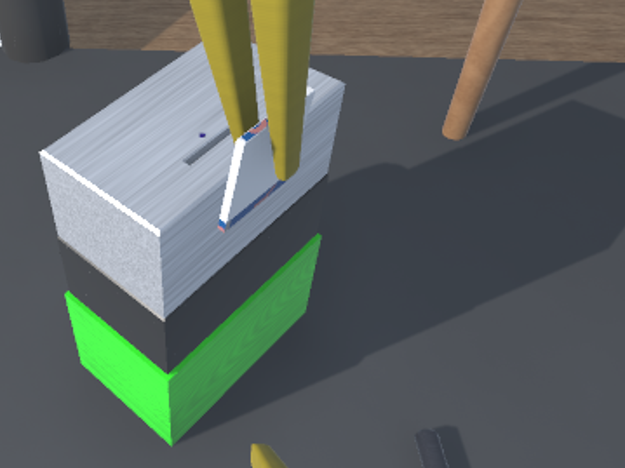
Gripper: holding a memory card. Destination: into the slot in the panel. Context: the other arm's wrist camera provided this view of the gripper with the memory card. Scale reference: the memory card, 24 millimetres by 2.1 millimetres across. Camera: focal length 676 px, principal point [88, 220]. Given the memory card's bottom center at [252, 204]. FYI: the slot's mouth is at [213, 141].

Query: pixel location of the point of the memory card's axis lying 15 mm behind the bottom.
[263, 165]
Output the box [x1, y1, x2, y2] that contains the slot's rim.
[184, 120, 241, 164]
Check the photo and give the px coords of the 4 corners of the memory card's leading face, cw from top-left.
[217, 228], [279, 177], [285, 182], [223, 233]
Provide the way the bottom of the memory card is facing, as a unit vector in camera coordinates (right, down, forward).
[0.03, 0.59, 0.80]
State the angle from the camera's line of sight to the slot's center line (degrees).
48
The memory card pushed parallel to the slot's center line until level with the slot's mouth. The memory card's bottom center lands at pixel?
[248, 243]
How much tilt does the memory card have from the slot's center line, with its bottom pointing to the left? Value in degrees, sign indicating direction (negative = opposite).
6
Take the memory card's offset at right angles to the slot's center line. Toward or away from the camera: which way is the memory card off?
Toward the camera
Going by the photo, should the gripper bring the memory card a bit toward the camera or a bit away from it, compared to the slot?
A bit away from the camera, 41 mm.
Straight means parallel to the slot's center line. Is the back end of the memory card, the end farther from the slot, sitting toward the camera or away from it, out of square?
Toward the camera
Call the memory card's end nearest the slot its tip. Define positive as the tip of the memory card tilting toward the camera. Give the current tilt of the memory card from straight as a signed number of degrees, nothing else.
-5
